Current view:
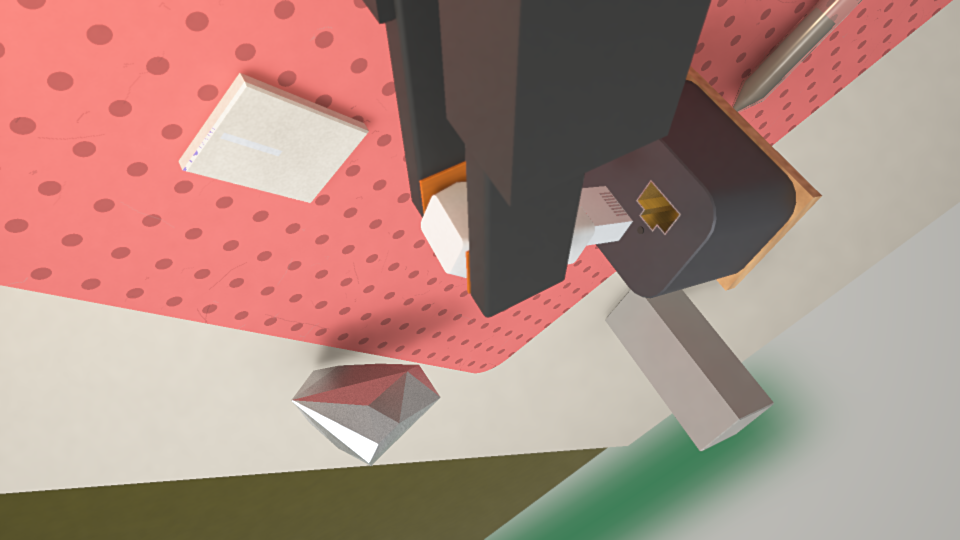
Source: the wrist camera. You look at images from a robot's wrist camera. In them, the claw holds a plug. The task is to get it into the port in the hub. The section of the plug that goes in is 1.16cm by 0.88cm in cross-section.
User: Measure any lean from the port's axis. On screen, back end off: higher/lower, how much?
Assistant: Higher, 2°
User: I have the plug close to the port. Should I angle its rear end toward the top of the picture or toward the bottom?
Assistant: Bottom
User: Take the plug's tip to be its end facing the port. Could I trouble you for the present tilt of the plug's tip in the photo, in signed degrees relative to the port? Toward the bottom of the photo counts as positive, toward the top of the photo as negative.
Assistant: +2°
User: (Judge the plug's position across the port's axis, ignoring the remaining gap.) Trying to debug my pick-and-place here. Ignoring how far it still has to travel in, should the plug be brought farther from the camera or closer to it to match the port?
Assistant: Farther
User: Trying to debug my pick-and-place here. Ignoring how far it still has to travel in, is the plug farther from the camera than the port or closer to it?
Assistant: Closer
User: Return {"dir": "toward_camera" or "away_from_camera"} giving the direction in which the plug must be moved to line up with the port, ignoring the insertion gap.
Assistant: {"dir": "away_from_camera"}
